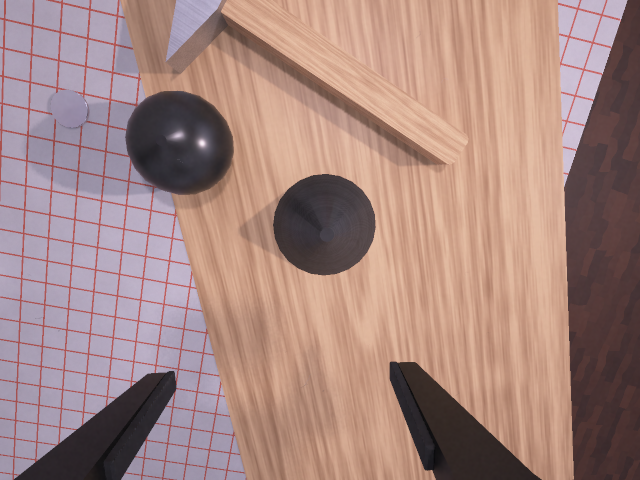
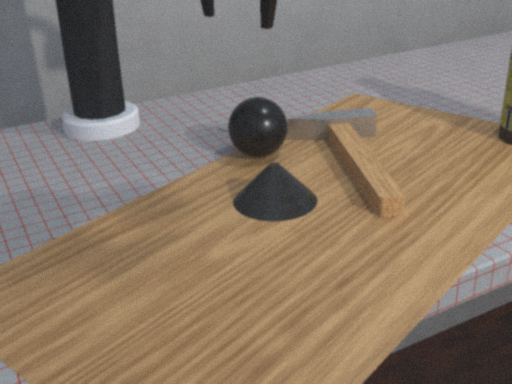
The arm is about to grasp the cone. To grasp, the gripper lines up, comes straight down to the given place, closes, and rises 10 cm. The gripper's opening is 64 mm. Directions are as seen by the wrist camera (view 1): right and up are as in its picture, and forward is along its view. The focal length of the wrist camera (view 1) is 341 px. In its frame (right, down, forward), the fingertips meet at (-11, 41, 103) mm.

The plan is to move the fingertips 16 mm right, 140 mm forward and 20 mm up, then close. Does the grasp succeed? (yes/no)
no

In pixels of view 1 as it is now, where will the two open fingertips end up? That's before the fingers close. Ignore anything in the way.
(281, 270) and (371, 267)

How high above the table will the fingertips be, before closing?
21 mm

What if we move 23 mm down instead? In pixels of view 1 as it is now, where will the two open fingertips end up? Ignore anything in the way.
(176, 457) and (389, 446)

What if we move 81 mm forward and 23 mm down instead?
(239, 360) and (358, 355)

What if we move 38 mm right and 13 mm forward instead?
(304, 363) and (491, 355)

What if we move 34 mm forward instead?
(212, 344) and (372, 337)

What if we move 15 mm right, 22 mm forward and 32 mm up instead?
(242, 265) and (416, 259)

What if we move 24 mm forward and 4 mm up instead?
(203, 340) and (376, 333)

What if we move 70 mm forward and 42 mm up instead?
(235, 238) and (361, 234)

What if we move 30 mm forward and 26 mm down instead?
(208, 416) and (373, 408)
